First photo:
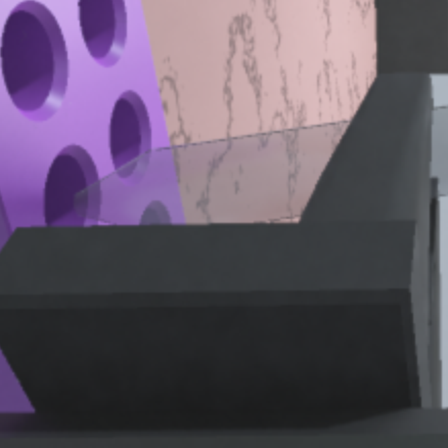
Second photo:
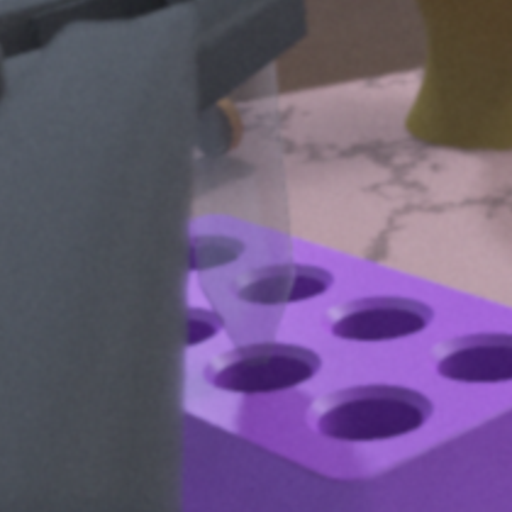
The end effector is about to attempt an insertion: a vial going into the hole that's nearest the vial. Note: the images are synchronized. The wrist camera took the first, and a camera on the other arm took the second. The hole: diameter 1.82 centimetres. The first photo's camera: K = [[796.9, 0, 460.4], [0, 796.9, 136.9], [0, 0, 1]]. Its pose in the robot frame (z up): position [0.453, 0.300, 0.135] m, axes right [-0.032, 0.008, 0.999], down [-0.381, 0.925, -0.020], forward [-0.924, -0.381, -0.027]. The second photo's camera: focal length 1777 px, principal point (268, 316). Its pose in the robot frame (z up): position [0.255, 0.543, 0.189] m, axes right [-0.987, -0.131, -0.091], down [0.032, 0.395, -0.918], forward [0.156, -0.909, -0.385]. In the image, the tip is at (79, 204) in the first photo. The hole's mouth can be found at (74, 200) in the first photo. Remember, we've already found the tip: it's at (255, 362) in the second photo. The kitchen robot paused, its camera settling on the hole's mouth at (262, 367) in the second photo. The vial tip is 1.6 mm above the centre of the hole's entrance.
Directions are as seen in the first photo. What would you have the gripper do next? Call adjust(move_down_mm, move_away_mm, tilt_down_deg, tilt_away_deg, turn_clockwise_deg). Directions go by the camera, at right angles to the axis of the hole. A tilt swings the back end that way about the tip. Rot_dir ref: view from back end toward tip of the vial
adjust(-0.9, 1.2, 7, -1, 0)

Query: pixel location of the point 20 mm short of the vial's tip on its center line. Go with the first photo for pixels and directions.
(181, 189)

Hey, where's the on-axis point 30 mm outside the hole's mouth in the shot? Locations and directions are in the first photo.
(226, 197)

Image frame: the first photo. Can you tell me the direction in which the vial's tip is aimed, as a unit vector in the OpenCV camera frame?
[-0.99, 0.15, 0.00]

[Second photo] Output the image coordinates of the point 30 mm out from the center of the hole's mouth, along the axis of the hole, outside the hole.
(246, 212)

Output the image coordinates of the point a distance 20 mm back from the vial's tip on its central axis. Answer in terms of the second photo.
(244, 255)

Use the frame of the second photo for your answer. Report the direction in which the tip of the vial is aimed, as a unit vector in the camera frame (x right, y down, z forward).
[0.10, 0.96, 0.26]

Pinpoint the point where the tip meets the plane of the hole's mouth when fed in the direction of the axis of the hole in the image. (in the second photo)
(256, 370)

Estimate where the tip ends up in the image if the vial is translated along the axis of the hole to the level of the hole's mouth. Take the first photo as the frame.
(71, 205)
